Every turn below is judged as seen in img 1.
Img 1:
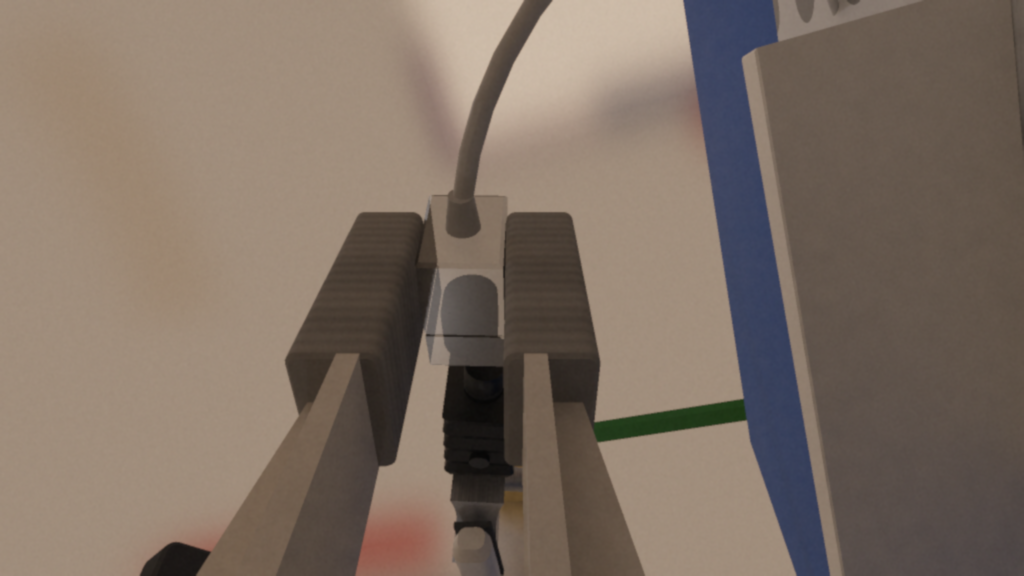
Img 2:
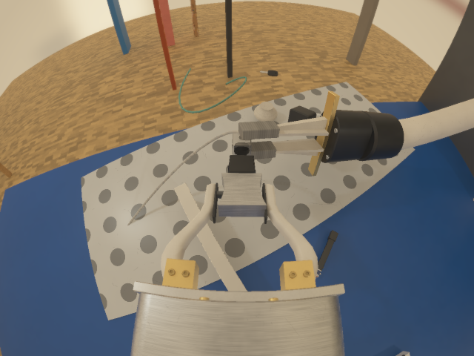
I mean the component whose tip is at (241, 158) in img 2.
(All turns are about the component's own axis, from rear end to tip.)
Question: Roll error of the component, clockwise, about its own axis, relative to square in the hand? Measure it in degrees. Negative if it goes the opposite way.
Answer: 0.0
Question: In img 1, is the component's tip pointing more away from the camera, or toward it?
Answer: Toward
